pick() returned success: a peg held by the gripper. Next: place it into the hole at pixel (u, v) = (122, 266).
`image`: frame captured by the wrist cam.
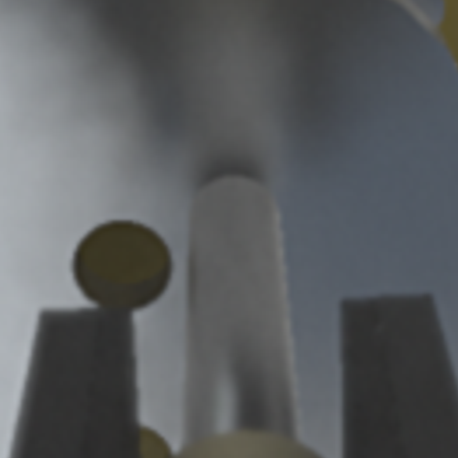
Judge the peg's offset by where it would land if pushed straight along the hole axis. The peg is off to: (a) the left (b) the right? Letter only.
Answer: b
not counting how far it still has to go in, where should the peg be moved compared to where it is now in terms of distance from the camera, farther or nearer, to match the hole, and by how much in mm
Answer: farther, 6 mm
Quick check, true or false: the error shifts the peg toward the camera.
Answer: True
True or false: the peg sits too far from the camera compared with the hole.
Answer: False
